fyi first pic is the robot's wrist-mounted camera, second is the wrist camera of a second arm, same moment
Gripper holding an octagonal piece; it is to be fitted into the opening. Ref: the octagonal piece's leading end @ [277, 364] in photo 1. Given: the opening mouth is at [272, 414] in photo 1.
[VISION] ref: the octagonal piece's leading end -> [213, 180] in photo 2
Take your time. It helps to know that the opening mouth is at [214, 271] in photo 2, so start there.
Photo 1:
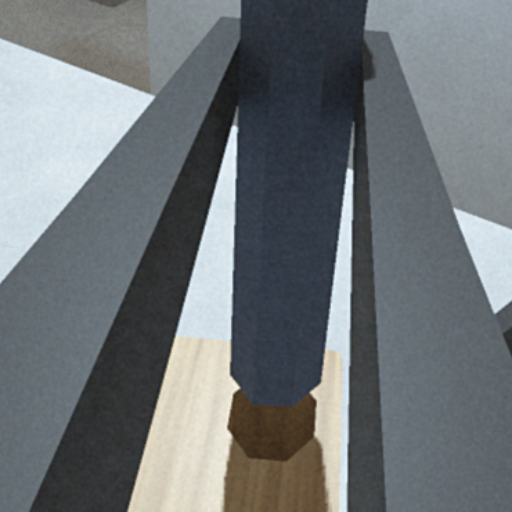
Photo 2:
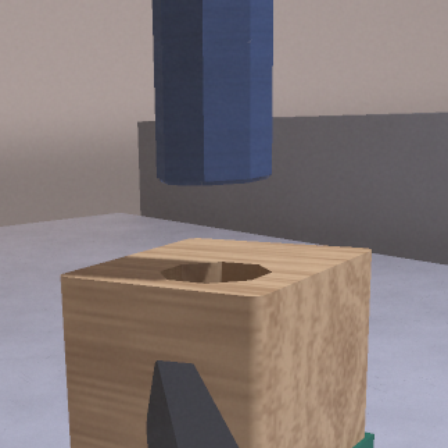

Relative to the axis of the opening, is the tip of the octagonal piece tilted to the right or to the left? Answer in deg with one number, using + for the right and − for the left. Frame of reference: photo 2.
0
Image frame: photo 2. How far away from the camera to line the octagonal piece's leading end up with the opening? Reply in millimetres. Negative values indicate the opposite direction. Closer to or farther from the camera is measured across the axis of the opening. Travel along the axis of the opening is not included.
0.2
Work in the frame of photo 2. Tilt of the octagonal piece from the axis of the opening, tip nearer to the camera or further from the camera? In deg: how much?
0°
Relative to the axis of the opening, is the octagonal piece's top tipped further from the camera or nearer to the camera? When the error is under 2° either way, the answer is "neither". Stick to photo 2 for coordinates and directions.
neither
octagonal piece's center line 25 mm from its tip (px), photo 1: [282, 291]
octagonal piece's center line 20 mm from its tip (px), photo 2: [212, 80]
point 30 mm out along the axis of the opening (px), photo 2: [212, 128]
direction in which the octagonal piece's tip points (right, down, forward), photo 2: [0.06, 0.96, 0.26]
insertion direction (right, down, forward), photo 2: [0.06, 0.96, 0.26]
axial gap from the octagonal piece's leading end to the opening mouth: 19.5 mm
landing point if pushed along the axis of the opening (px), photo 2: [214, 272]
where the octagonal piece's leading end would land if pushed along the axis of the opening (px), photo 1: [273, 414]
